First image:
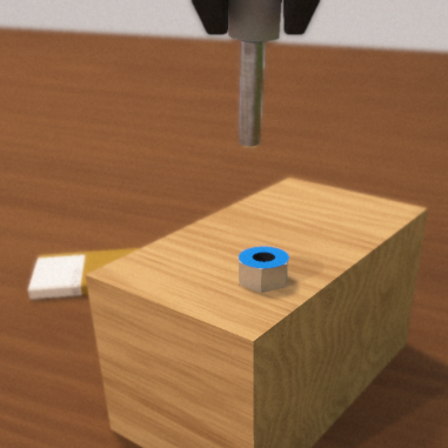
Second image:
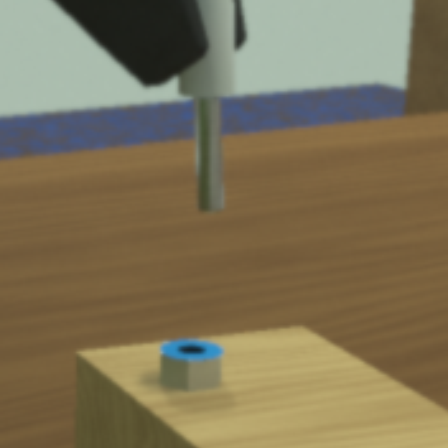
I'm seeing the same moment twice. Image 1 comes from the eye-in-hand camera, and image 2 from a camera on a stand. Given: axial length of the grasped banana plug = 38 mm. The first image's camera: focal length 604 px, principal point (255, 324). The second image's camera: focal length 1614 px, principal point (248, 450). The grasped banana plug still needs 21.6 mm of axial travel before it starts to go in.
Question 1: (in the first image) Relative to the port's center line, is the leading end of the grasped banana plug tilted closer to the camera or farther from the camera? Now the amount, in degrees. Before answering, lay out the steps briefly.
If it were straight, the grasped banana plug would be seen about 75° from end-on
It's seen about 71° from end-on
Its tail end leans 75 - 71 = 4° closer to the camera, so its leading end points farther from the camera
Final answer: 4° farther
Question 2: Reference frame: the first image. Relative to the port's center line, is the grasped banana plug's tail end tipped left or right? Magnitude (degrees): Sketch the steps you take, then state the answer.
Leading end at (249, 145)
20 mm back along its center line: (254, 22)
If it were straight, that would be at (248, 21)
The difference has a component of 5.3 px right
At about 6.19 px/mm, that's 5.3 / 6.19 = 0.9 mm
Its tail end leans asin(0.9 / 20) = 3° that way, so its leading end points left
Final answer: 3° right
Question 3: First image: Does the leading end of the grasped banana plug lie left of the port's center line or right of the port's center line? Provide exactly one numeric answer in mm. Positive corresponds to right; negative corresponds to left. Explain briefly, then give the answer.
Leading end at (249, 145), port at (263, 257)
Gap along the axis ≈ 21.6 mm
Pushed straight in, it lands at (250, 255)
Its miss has a component of 13.8 px left
Scale that way ≈ 5.05 px/mm
Offset = 13.8 / 5.05 = 2.7 mm
Final answer: -2.7
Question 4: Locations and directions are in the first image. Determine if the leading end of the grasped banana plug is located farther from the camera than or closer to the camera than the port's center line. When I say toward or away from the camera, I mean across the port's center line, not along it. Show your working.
The first image: leading end at (249, 145), port at (263, 257)
The second image: leading end at (211, 211), port at (191, 350)
Let g be the gap along the axis, d the offset away from the first image's camera, and s the offset to the right in the first image
s ≈ -2.7 mm
In the first image it looks 19.9 mm out along the axis: 0.9 g + 0.43 d + 0.01 s = 19.9
In the second image it looks 2.2 mm across the axis (right is positive): 0.88 d - 0.47 s = 2.2
Solving: g = 21.6 mm, d = 1.1 mm
Final answer: Farther
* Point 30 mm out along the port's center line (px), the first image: (265, 97)
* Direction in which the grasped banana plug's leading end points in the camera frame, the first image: [-0.04, 0.82, 0.58]
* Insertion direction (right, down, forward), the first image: [0.00, 0.85, 0.53]
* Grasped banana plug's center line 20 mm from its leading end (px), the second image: (206, 78)
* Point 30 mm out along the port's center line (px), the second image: (198, 158)
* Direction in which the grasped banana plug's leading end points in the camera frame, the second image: [0.02, 0.92, 0.38]
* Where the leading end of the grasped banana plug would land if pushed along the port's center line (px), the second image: (205, 346)
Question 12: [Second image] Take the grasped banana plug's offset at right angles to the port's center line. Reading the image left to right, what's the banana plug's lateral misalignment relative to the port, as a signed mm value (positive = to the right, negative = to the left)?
+2.1 mm
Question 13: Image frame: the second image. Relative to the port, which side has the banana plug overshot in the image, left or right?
Right
